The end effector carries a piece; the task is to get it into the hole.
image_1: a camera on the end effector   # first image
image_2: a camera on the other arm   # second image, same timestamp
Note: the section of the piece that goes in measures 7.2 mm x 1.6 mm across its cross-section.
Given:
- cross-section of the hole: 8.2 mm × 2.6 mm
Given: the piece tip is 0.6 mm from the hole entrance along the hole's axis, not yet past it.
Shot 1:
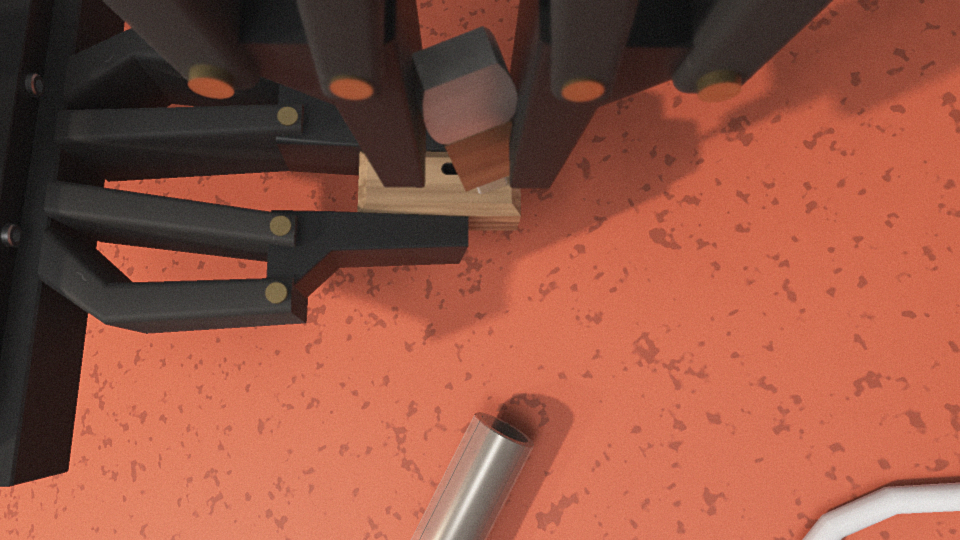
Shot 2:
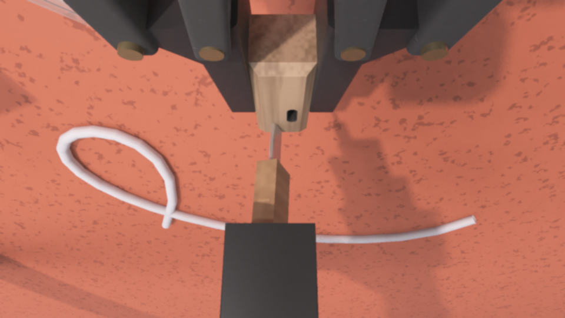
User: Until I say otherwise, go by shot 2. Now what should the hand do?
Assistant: Swing the piece's back end 3° right and 7° farther from the camera, pivoting on its tip. Roll it 19° clockwise, as seen from its back end. Move the piece 4.7 mm right and 7.8 mm closer to the camera. Then push it straight in.
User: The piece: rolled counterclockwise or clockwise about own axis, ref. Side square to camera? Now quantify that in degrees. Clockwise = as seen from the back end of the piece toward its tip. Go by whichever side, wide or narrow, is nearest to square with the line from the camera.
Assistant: 22° counterclockwise
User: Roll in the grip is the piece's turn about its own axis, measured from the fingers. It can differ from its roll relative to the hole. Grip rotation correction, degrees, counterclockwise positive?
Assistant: -20°
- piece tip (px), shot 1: (492, 186)
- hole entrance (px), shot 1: (459, 168)
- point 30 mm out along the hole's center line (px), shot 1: (457, 111)
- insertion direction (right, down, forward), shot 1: [-0.02, 0.19, 0.98]
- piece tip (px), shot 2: (276, 128)
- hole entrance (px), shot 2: (291, 116)
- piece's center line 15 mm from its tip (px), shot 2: (273, 171)
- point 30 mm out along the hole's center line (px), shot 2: (292, 217)
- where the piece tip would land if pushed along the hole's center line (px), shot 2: (276, 126)
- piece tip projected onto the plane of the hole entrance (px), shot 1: (492, 187)
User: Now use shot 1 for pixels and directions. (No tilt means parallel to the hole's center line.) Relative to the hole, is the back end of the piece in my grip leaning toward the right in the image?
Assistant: No
